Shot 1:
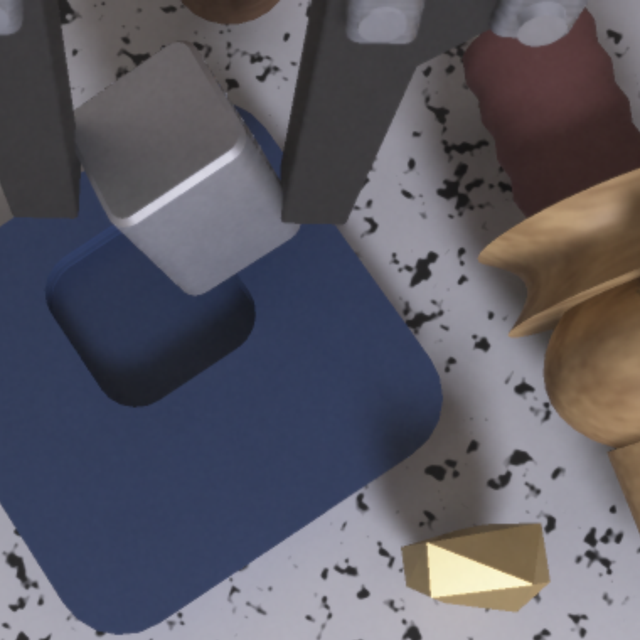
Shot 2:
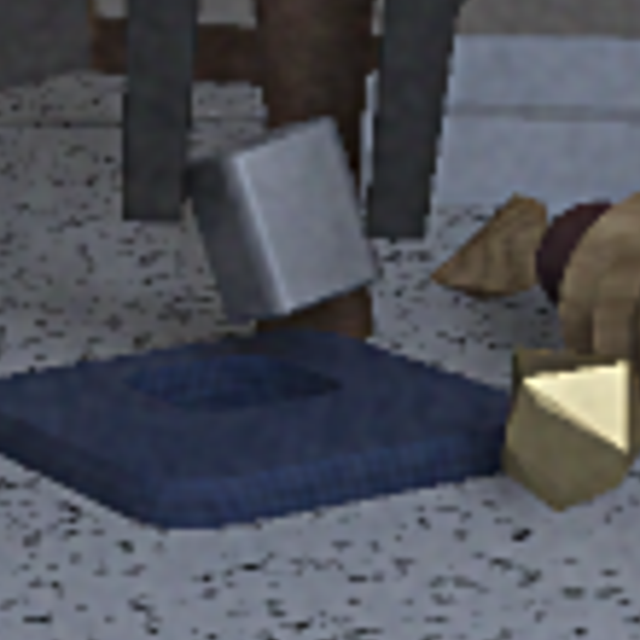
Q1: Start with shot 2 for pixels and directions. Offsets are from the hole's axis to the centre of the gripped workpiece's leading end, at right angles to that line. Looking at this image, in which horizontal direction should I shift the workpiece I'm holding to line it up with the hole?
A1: To the left.

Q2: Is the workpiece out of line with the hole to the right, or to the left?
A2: right

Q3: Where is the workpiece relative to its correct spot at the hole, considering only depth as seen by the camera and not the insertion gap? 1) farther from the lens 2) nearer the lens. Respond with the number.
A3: 1

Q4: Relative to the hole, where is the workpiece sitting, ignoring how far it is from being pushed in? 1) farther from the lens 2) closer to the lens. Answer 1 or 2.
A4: 1

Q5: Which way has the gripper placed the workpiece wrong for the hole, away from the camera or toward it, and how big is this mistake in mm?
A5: Away from the camera, 10 mm.

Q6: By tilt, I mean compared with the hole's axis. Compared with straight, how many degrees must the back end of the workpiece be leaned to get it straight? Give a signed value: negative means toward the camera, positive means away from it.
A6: -8°

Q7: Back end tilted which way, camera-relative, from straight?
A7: Away from the camera.

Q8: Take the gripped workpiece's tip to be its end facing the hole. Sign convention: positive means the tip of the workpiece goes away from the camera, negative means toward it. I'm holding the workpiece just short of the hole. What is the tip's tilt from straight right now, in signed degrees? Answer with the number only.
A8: -8

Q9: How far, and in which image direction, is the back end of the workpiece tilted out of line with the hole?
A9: 18° to the left
